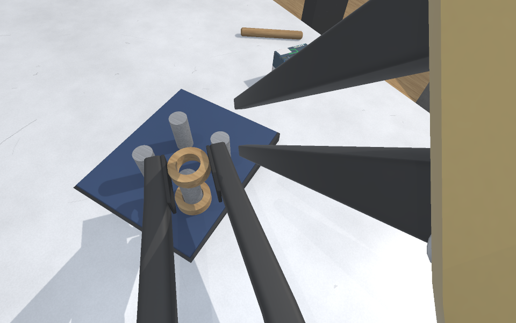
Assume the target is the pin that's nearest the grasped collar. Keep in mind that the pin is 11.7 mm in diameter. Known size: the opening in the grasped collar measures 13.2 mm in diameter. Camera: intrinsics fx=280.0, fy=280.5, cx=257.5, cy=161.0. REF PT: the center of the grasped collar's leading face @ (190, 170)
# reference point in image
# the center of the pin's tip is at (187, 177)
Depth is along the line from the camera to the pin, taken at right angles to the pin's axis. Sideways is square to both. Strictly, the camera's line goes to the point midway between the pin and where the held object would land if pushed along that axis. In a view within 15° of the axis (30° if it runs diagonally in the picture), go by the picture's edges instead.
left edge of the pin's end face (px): (176, 180)
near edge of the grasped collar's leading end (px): (196, 187)
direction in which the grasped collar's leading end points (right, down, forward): [0.03, 0.55, 0.84]
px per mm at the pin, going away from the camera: 1.5
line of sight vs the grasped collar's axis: 35°
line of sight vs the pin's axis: 33°
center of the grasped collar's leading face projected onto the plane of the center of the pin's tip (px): (192, 176)
